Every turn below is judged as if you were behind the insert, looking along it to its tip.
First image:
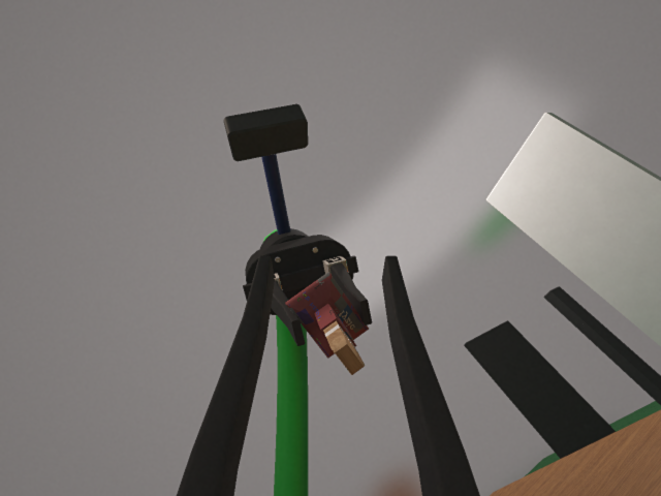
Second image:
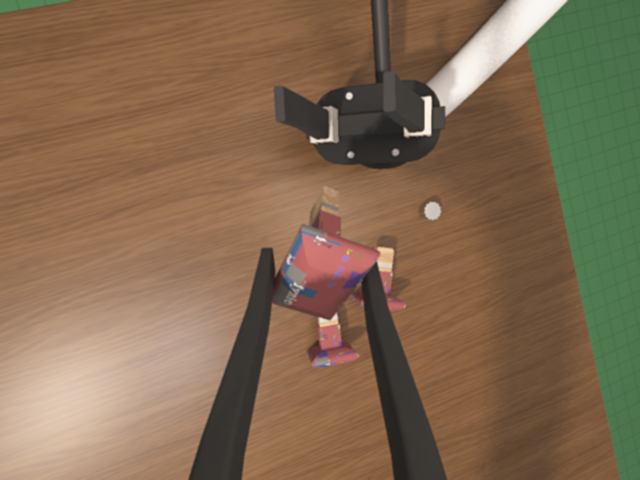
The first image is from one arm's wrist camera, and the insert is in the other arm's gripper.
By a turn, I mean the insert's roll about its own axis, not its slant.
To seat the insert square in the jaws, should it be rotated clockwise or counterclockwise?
counterclockwise
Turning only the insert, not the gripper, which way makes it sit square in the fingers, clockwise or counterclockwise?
counterclockwise
